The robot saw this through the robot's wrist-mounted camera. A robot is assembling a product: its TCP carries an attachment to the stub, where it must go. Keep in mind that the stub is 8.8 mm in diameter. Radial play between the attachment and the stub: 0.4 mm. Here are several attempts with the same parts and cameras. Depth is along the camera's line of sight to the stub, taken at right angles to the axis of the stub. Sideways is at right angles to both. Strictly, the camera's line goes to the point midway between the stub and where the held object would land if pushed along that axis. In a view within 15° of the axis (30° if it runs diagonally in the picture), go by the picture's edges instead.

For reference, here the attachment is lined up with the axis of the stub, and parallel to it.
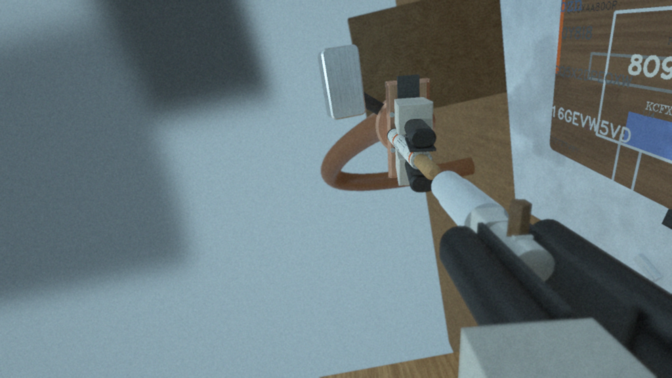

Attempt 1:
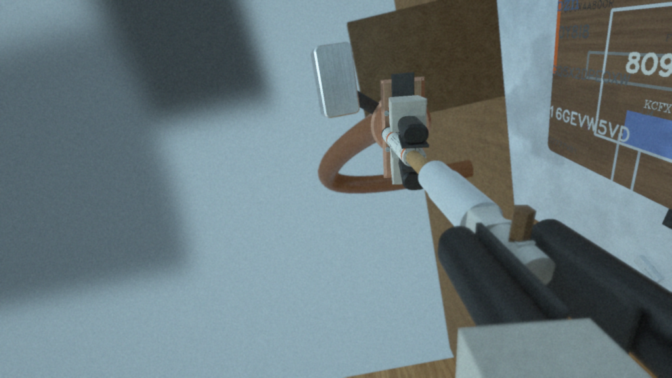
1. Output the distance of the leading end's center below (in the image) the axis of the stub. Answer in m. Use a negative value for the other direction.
-0.002

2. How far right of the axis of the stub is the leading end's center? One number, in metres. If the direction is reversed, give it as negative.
-0.001

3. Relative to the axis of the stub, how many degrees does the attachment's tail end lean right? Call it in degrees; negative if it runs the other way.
+7

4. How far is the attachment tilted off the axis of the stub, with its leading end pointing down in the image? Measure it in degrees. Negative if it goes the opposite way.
-7

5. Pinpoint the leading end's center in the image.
[432, 174]

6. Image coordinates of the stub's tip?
[425, 169]

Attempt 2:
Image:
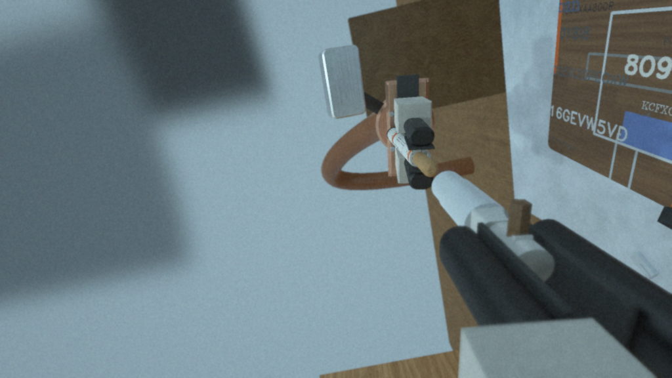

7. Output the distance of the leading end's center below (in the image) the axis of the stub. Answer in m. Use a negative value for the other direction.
0.000

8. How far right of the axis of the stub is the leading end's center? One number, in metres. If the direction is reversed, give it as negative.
0.000

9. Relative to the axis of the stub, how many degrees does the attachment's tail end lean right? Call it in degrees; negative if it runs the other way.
0

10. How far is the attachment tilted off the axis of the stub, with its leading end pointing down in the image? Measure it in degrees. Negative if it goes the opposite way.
0

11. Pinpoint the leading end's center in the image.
[446, 185]

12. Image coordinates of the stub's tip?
[431, 170]

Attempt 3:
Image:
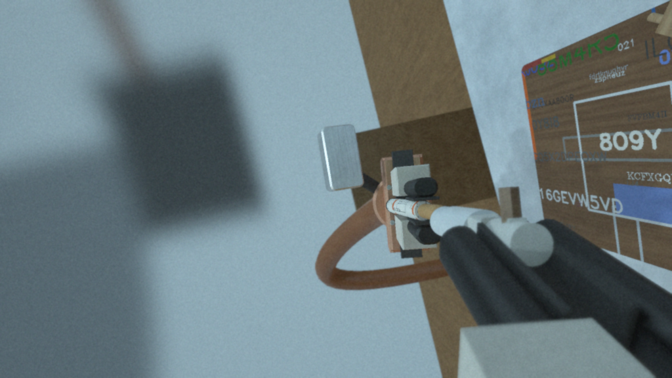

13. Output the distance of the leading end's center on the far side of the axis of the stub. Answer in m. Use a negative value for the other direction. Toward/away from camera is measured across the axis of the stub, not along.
-0.001

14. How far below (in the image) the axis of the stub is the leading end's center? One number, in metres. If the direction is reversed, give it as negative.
+0.004

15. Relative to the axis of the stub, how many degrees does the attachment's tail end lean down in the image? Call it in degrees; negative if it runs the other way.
+1

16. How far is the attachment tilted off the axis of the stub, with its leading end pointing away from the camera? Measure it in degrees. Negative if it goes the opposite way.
+2

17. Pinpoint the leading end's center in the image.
[444, 221]

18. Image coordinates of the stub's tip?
[441, 213]

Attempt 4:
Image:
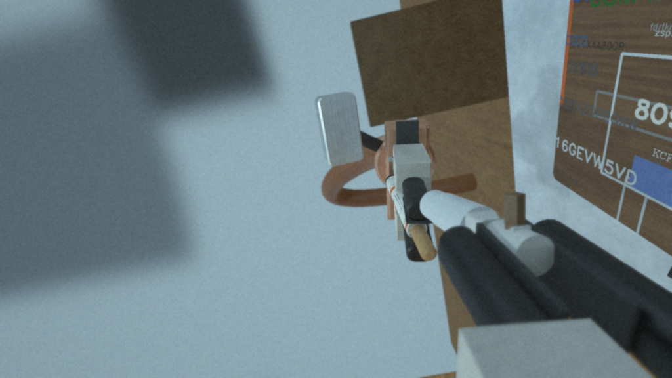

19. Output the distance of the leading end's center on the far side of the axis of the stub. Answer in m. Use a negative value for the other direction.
-0.026

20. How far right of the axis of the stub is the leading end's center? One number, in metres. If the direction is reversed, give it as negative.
+0.015

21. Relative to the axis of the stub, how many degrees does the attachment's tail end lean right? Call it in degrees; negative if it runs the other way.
+11

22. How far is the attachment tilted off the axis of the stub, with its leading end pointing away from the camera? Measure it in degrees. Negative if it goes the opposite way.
+7

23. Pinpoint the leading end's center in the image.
[434, 204]

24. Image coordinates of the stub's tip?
[430, 255]

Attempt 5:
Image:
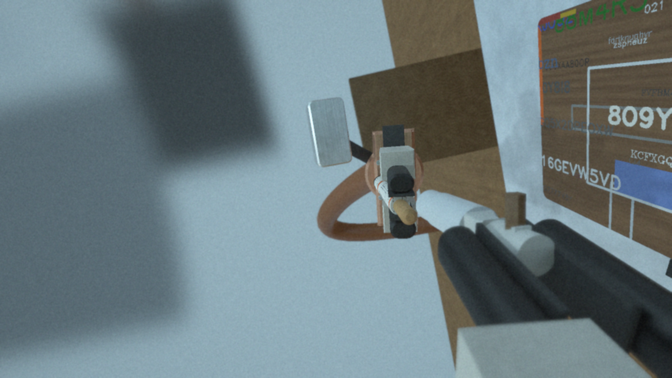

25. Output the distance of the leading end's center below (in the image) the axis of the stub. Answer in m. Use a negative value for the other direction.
-0.010

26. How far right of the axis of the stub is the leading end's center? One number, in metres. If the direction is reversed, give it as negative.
+0.007

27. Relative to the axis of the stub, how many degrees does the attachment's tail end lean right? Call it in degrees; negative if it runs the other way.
+8

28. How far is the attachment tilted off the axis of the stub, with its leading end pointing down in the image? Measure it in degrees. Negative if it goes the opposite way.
+1

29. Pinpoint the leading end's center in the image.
[430, 204]

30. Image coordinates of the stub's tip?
[410, 217]

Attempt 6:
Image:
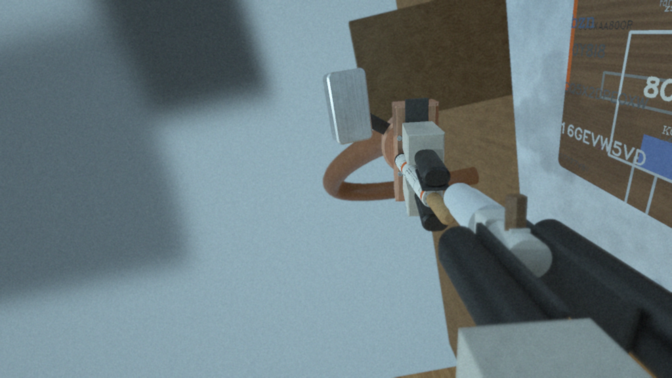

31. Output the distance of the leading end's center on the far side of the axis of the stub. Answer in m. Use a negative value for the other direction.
-0.008

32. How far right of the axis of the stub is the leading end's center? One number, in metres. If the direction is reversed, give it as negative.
+0.010

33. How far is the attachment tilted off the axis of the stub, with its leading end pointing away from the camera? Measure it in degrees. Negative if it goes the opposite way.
+10

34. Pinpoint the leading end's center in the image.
[458, 197]

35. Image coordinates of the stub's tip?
[449, 218]
